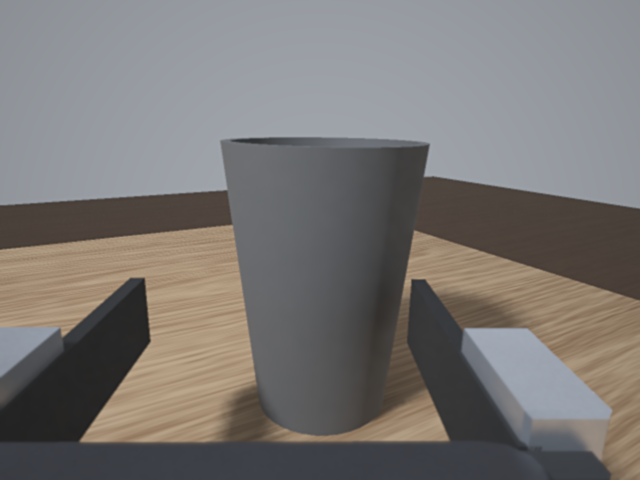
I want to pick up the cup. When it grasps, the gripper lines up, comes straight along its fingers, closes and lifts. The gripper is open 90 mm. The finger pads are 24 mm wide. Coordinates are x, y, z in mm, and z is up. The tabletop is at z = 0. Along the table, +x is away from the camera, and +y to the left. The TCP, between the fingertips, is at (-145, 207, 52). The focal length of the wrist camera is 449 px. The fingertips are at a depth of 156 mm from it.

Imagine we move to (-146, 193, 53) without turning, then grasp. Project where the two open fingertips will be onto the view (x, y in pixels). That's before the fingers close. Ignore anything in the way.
(189, 307) and (449, 308)

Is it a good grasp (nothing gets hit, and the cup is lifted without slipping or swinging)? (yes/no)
no
